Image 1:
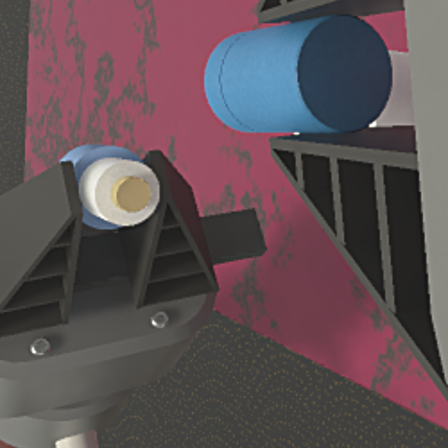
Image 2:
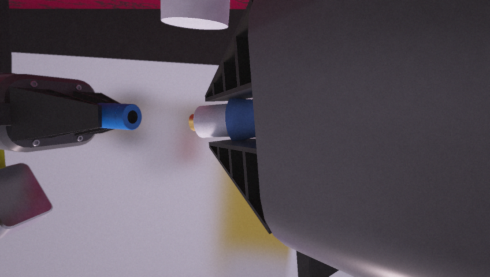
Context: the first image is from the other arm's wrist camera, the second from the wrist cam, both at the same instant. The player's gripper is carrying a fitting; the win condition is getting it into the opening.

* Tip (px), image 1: [133, 194]
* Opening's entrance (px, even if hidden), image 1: [249, 82]
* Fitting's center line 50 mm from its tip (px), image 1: [87, 180]
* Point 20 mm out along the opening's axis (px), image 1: [200, 86]
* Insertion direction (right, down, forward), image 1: [0.59, -0.02, -0.81]
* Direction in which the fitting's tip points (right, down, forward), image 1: [0.51, -0.01, -0.86]
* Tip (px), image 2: [193, 122]
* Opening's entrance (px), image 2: [132, 117]
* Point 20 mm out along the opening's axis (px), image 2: [156, 118]
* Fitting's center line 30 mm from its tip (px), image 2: [249, 118]
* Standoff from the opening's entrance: 0.0635 m
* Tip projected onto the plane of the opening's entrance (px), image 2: [101, 117]
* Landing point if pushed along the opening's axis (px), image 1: [264, 217]

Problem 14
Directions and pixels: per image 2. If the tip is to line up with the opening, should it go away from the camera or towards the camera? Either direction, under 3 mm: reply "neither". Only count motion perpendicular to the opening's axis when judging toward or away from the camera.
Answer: Away

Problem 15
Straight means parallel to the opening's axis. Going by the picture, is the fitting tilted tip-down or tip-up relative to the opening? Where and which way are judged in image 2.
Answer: tip-down

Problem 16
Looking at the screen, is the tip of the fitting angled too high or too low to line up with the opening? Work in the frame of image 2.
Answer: Too low

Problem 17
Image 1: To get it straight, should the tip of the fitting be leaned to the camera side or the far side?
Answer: Lean it 6° to the far side.

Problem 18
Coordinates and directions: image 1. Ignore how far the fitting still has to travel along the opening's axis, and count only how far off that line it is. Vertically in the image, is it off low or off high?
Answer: Low
